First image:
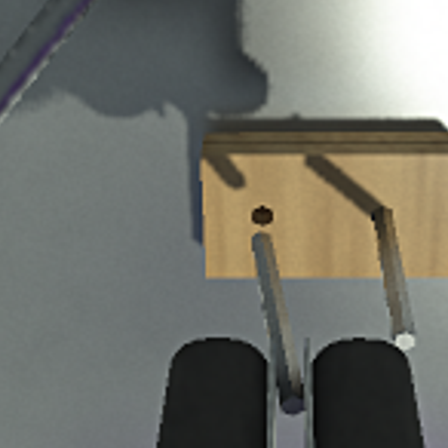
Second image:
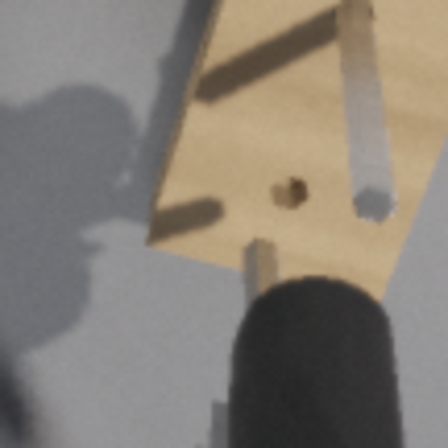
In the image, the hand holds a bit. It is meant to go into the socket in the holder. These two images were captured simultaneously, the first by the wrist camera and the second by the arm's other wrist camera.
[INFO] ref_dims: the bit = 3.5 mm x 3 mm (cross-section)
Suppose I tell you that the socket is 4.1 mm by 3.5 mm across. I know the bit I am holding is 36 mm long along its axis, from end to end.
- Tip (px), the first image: (260, 239)
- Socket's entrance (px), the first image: (262, 216)
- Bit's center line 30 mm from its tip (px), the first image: (286, 371)
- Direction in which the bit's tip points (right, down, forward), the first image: [-0.11, -0.39, 0.92]
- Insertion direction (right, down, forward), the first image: [0.02, -0.39, 0.92]
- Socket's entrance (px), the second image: (289, 192)
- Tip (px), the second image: (260, 253)
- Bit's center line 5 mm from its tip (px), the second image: (262, 280)
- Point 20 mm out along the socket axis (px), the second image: (292, 320)
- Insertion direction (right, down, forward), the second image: [0.02, -0.39, 0.92]
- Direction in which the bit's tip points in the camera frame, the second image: [-0.02, -0.27, 0.96]
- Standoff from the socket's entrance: 1.14 cm
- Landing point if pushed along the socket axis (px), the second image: (260, 184)
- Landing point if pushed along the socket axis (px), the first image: (262, 201)

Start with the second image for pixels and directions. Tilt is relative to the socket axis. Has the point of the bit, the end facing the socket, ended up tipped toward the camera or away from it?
Away from it

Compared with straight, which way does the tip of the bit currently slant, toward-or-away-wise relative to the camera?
Away from the camera

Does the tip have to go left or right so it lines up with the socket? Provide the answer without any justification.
Right

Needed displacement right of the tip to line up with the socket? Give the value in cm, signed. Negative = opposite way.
0.27

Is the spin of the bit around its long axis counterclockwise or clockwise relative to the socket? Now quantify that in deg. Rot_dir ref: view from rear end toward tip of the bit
Can't tell exactly from this view: probably between 7° clockwise and 25° counterclockwise. A closer look or another angle would help.

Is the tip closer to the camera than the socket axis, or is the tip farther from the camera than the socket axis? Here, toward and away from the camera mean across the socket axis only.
Closer
